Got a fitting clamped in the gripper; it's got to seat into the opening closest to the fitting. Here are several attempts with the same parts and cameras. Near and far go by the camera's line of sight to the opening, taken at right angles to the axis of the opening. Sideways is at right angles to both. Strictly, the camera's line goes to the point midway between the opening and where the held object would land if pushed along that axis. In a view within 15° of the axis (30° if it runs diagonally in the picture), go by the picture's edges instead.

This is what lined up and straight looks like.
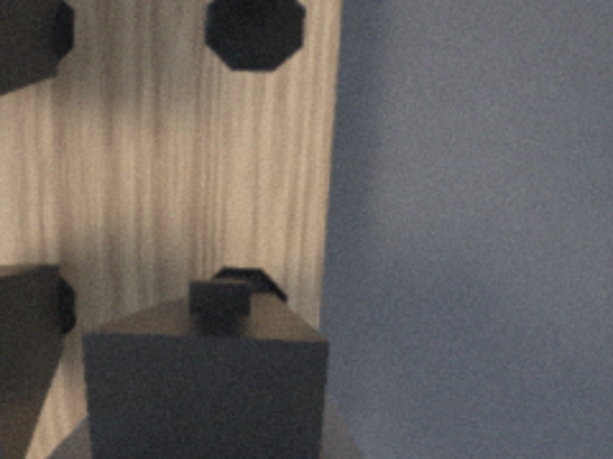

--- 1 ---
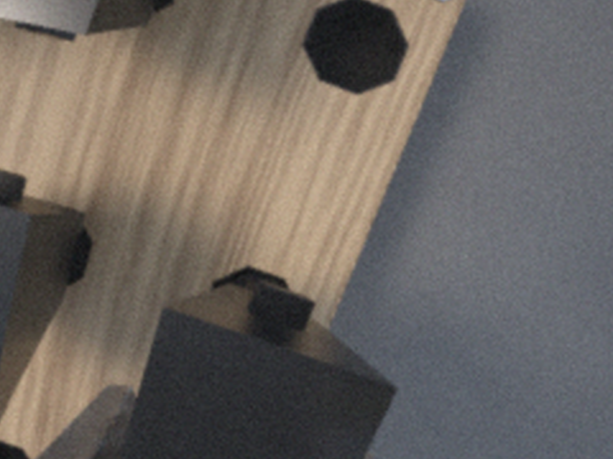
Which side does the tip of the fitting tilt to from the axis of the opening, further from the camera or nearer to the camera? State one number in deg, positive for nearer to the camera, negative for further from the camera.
0

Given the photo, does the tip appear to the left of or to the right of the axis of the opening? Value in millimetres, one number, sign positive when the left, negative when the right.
-0.4
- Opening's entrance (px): (250, 314)
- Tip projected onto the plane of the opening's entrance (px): (252, 314)

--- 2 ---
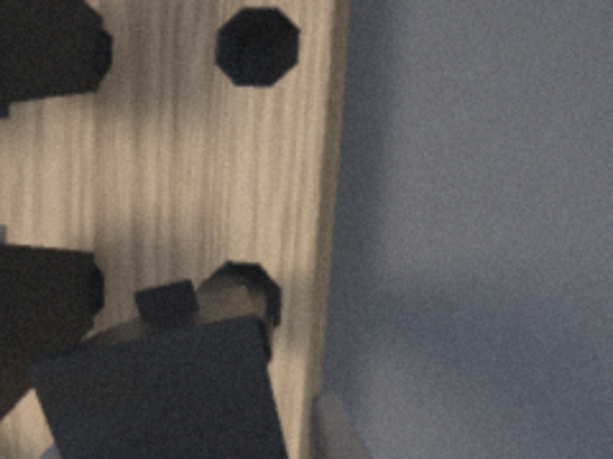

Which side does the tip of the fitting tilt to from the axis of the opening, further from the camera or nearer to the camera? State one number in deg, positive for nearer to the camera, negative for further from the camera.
-10
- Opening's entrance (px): (241, 303)
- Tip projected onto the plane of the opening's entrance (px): (251, 301)
